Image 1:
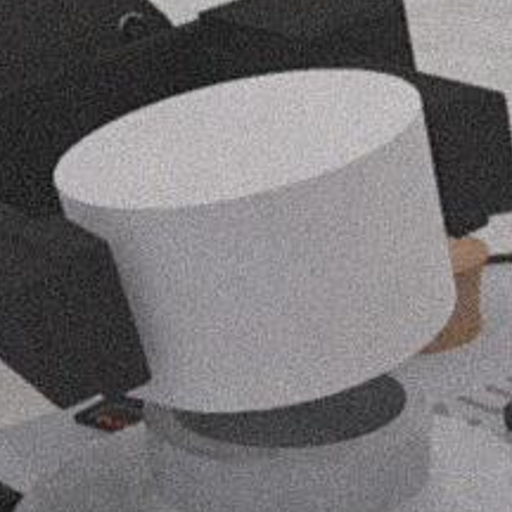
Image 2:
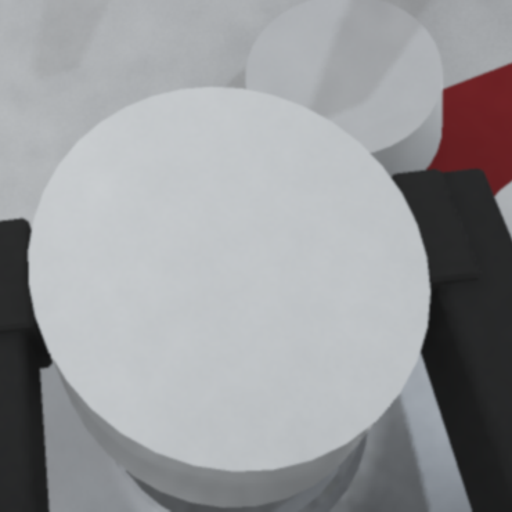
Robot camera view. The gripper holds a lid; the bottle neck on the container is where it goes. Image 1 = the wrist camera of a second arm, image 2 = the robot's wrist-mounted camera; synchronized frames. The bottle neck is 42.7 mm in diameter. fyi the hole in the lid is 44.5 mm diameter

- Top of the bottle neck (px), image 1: (289, 398)
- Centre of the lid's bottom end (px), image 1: (288, 322)
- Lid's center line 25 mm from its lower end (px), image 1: (244, 155)
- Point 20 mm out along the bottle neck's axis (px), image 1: (285, 269)
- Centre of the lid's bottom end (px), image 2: (214, 323)
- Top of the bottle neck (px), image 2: (221, 380)
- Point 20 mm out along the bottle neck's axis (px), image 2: (195, 346)
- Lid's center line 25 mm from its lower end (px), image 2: (220, 262)
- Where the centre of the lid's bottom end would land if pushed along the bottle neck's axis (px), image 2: (230, 348)
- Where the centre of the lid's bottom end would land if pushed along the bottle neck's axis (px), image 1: (291, 411)
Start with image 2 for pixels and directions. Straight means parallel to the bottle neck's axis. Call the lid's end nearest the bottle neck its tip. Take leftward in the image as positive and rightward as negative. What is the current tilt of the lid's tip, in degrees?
13°
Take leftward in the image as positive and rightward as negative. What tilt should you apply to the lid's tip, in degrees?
-13°
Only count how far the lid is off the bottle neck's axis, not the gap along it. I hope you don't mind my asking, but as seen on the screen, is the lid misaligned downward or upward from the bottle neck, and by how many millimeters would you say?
Upward, 4.7 mm
